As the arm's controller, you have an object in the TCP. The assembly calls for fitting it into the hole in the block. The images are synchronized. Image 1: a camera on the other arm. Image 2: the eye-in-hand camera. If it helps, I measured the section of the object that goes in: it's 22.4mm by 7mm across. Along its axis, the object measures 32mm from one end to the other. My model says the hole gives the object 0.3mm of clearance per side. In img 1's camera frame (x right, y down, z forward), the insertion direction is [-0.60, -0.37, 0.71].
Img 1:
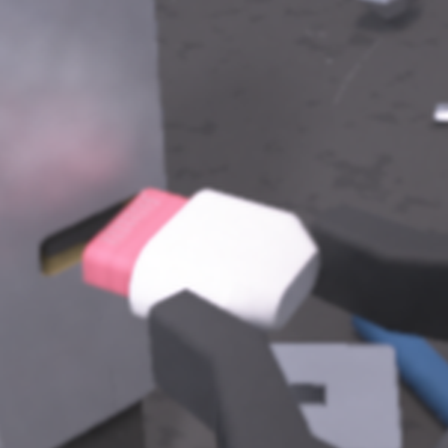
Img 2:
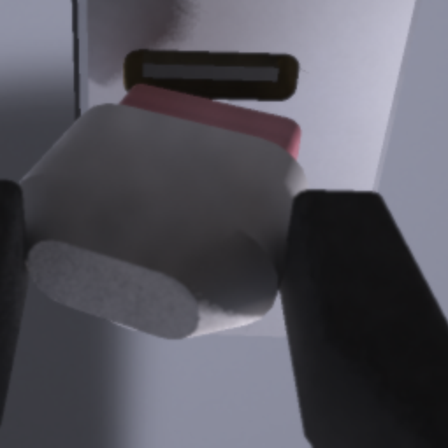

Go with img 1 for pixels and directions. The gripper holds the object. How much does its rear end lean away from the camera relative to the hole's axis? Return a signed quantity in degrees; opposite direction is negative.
19

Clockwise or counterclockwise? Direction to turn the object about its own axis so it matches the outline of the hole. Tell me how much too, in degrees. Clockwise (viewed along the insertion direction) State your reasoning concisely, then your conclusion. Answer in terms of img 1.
Across its leading end, its midline runs from (117, 216) to (118, 252)
Matched to the hole, that would run from (117, 216) to (118, 252)
So it's rolled about 0°
Answer: 0 degrees

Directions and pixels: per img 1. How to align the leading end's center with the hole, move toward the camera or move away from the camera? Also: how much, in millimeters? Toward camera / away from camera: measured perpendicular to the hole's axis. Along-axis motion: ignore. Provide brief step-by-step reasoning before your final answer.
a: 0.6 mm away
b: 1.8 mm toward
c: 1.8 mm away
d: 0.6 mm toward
Img 1: leading end at (118, 234), hole at (93, 234)
Img 2: leading end at (211, 123), hole at (210, 75)
Let g be the gap along the axis, d the offset away from img 1's camera, and s the offset downward in img 1
s ≈ -2.0 mm
In img 1 it looks 3.5 mm out along the axis: 0.71 g + 0.7 d = 3.5
In img 2 it looks 6.0 mm out along the axis: 0.56 g - 0.66 d - 0.5 s = 6.0
Solving: g = 6.8 mm, d = -1.8 mm
Answer: c

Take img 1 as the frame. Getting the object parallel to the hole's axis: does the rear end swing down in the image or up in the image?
Down
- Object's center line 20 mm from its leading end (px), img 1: (228, 268)
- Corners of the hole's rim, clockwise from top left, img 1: (36, 240), (144, 189), (147, 228), (41, 280)
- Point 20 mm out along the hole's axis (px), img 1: (172, 278)
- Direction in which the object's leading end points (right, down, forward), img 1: [-0.85, -0.29, 0.44]
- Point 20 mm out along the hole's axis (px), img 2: (220, 177)
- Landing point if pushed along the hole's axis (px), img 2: (208, 92)
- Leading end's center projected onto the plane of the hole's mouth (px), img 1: (92, 220)
